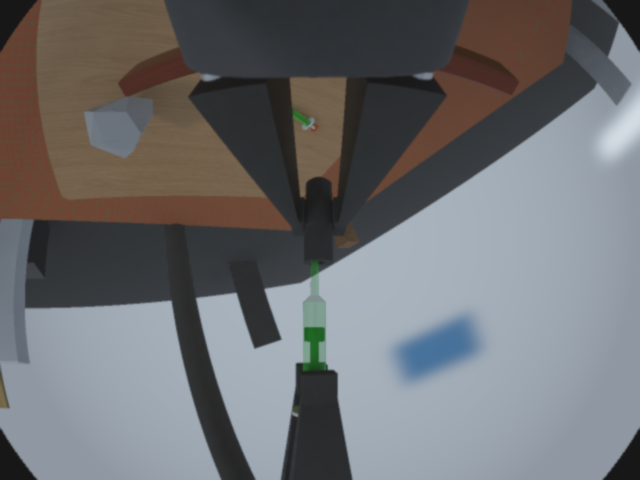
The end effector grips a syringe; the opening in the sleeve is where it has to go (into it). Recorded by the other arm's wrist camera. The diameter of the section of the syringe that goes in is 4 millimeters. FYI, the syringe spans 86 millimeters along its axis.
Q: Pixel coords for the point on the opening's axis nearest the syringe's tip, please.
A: (318, 263)
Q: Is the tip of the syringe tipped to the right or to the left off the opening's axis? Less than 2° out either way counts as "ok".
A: ok
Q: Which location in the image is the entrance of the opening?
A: (318, 262)
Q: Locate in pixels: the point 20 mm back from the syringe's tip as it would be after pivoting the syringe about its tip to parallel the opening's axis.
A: (314, 305)
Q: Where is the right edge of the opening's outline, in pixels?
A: (324, 262)
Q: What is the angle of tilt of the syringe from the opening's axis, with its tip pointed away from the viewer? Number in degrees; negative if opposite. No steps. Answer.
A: -1.6
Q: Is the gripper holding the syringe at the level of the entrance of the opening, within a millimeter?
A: Yes
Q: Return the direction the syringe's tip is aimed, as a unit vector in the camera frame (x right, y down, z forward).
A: [0.00, -0.96, 0.29]
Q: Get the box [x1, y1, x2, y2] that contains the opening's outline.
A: [312, 261, 324, 264]
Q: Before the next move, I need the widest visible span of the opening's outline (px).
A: 12
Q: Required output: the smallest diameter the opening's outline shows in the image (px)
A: 3
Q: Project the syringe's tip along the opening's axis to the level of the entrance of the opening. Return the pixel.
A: (315, 261)
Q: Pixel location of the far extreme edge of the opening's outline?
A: (318, 264)
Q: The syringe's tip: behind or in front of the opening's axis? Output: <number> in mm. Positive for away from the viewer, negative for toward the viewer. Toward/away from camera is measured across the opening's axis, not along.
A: -2
